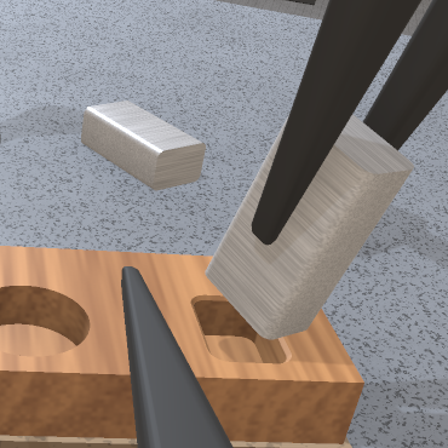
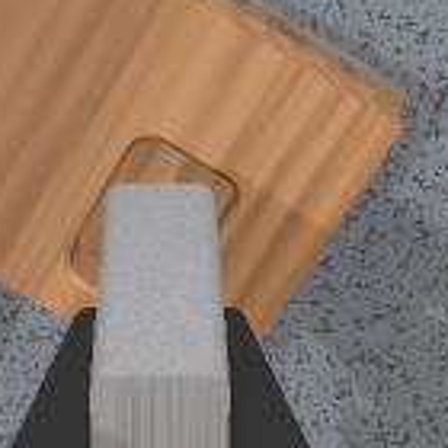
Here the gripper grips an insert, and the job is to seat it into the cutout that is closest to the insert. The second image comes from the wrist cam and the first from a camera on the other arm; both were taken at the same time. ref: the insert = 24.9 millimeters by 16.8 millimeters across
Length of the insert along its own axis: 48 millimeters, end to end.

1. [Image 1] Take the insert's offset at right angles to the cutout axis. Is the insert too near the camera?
No
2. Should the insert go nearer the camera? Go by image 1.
Yes
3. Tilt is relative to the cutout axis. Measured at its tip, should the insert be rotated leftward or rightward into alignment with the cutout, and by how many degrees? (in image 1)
Rightward, 13°
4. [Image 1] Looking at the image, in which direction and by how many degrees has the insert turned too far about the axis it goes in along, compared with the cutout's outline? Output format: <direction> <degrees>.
counterclockwise 29
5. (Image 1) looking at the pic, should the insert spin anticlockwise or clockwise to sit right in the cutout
clockwise
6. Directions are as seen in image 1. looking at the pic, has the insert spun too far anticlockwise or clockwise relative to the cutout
anticlockwise
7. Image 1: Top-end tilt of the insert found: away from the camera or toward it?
The top end is tilted 4° toward the camera.
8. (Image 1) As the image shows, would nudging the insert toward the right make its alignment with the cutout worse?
Yes
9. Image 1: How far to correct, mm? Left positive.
2.2 mm
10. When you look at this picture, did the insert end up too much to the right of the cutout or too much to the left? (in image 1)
right
